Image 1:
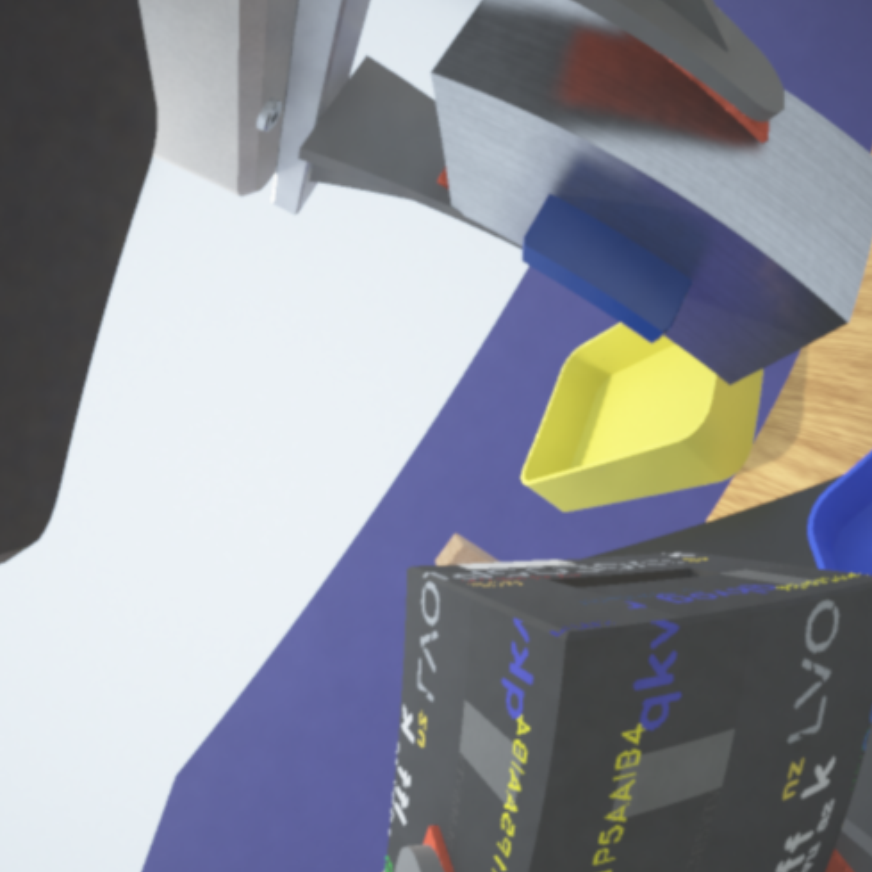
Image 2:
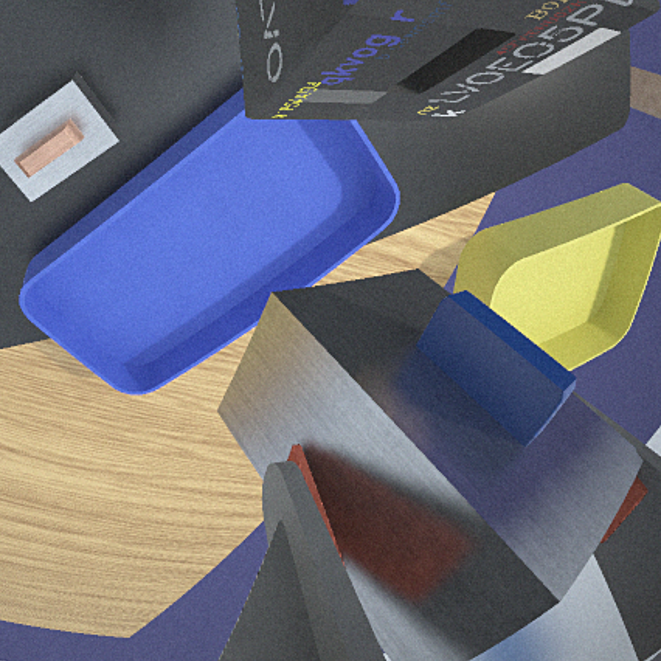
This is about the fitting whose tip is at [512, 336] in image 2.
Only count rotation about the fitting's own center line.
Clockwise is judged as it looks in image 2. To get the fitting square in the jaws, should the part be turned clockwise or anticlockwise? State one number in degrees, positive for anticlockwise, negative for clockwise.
-20
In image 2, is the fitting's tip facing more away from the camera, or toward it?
toward
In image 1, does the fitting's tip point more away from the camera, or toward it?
toward
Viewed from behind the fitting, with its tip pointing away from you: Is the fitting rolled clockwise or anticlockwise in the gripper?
clockwise
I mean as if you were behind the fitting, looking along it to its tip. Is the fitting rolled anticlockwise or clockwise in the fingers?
clockwise
